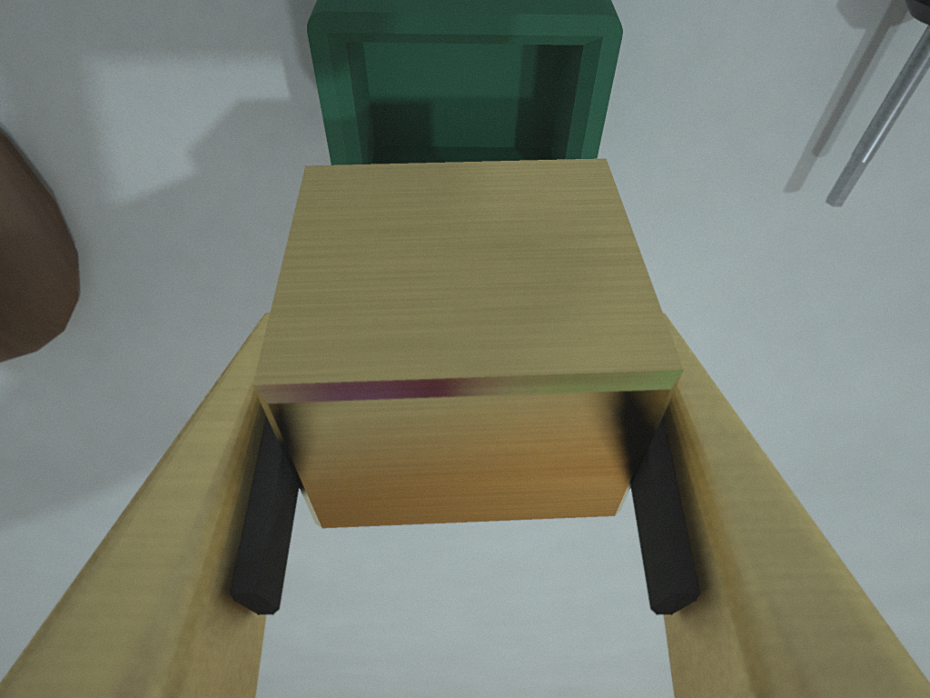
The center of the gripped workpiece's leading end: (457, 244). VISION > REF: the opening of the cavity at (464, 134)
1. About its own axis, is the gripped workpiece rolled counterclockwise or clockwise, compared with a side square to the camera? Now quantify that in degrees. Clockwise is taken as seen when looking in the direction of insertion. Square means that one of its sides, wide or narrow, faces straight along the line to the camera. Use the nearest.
clockwise, 2°
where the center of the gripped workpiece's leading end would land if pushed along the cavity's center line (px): (458, 128)
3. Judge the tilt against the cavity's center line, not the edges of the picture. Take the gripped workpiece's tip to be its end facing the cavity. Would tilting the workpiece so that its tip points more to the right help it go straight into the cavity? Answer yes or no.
yes
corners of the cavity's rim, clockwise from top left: (344, 48), (585, 51), (560, 203), (365, 201)
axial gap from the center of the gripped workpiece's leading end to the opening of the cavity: 26.7 mm
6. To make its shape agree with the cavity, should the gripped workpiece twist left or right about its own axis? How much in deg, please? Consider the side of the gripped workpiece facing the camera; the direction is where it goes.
right, 1°
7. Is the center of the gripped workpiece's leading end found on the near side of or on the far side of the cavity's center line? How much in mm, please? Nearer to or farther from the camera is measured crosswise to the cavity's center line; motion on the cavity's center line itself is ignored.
near side, 0.9 mm
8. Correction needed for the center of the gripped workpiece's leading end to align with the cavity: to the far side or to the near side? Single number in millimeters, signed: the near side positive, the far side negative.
-0.9
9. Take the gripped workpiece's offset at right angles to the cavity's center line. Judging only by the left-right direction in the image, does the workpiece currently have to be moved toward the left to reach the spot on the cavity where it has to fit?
No
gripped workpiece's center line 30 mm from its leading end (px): (469, 465)
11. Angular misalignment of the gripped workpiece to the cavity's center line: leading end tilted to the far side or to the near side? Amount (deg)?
far side, 1°
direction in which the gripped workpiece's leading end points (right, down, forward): [-0.04, -0.76, 0.65]
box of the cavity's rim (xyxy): [344, 48, 585, 203]
